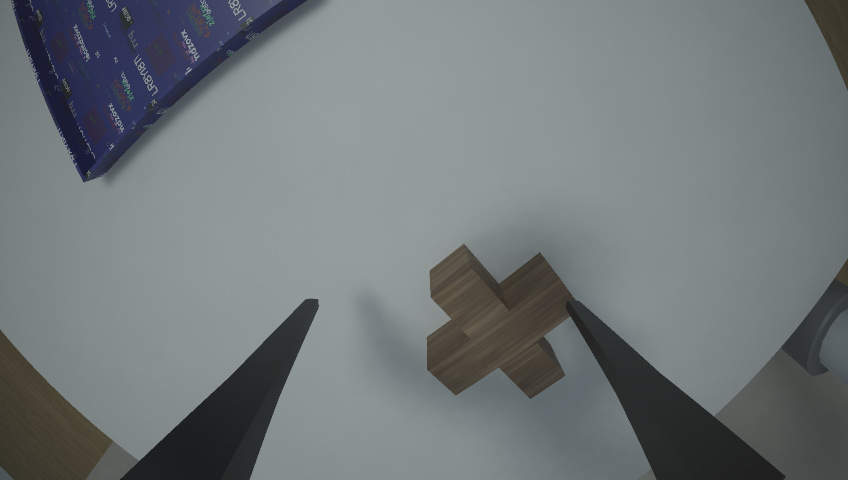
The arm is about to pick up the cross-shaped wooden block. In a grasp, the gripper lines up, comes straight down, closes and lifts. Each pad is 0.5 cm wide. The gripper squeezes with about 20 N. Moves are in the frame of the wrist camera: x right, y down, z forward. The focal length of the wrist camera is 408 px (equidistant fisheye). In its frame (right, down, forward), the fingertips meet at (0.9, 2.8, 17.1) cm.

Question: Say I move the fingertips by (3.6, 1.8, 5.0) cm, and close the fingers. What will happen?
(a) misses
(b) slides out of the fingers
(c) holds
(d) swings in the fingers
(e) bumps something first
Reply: c
